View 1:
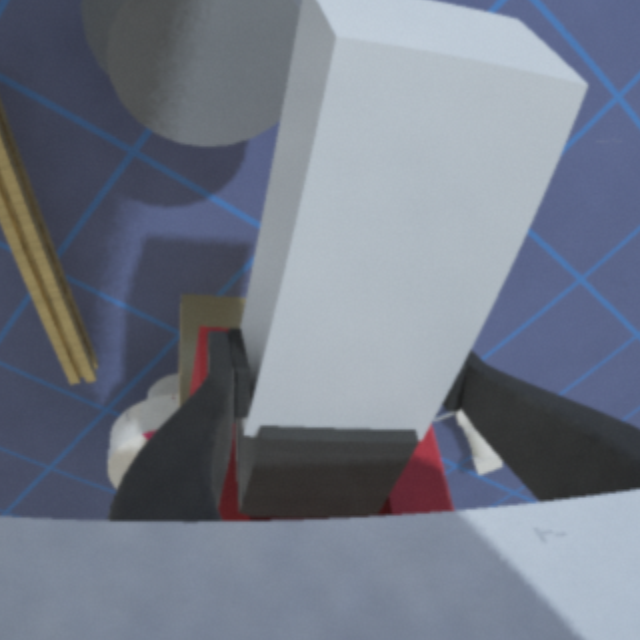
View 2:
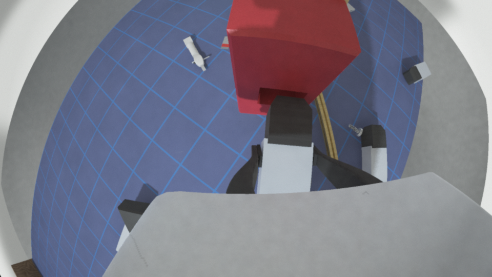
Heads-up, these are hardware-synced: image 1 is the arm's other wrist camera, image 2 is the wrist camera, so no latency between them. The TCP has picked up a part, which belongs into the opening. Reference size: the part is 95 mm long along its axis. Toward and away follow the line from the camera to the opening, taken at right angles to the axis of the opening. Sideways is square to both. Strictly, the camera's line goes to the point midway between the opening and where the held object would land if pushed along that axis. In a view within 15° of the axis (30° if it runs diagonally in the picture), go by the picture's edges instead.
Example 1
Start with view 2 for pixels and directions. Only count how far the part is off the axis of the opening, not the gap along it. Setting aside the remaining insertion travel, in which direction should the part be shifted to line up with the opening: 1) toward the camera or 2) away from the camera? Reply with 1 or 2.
1

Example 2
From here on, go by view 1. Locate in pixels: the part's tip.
(294, 479)

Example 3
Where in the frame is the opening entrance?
(319, 484)

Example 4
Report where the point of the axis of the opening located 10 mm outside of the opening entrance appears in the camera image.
(330, 457)

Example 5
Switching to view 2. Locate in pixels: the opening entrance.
(280, 98)

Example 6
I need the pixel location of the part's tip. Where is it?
(287, 101)

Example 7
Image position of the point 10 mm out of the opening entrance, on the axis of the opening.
(279, 112)

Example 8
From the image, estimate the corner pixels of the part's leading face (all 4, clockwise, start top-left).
(277, 95), (304, 98), (296, 107), (273, 104)

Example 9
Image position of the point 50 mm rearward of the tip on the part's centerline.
(283, 174)

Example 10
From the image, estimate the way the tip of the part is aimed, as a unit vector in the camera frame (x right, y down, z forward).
[0.09, -0.98, 0.15]

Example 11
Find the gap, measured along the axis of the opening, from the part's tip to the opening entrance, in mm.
1.3 mm

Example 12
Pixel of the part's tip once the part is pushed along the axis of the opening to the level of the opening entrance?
(287, 99)

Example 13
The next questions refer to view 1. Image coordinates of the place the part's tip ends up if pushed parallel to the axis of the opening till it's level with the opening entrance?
(292, 482)
